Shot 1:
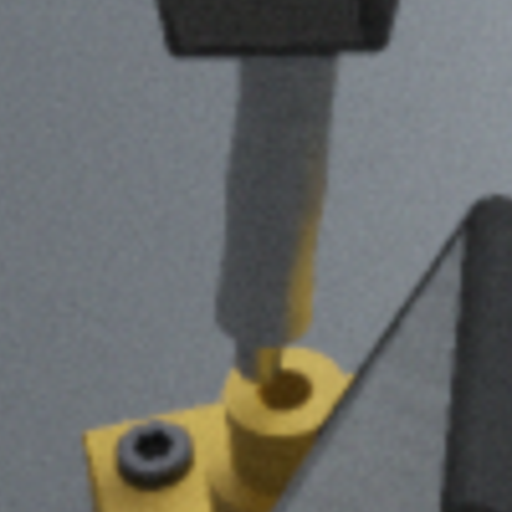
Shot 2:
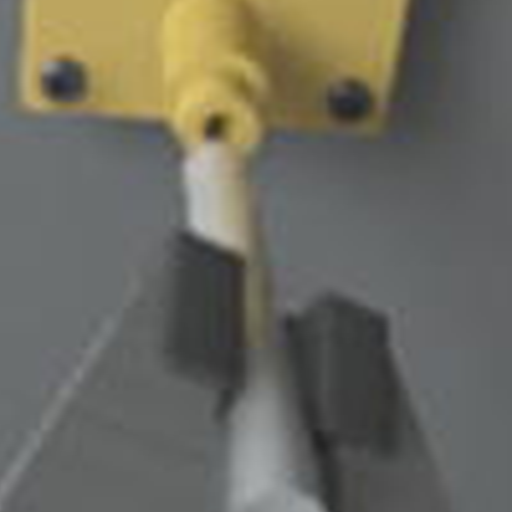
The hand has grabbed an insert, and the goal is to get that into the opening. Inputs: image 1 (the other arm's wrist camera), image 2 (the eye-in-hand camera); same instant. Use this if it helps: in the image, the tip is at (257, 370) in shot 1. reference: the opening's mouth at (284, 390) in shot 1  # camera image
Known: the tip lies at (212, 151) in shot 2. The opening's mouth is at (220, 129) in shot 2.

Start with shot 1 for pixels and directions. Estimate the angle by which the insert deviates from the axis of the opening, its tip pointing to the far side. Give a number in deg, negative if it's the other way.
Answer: 0
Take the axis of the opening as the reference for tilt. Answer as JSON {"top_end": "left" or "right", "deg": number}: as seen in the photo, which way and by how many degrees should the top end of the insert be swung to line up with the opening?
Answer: {"top_end": "left", "deg": 8}
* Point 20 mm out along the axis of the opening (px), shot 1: (267, 197)
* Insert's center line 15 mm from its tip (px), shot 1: (272, 224)
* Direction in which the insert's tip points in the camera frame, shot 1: [-0.12, 0.80, 0.58]
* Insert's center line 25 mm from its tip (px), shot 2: (230, 251)
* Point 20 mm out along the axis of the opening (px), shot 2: (228, 227)
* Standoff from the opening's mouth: 2.0 mm
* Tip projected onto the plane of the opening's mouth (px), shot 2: (212, 142)
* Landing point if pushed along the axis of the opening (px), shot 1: (259, 388)
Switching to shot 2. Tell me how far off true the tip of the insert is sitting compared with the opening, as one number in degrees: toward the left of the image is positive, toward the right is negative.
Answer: 2°
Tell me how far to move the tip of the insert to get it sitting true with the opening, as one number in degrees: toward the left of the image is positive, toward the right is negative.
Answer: -2°
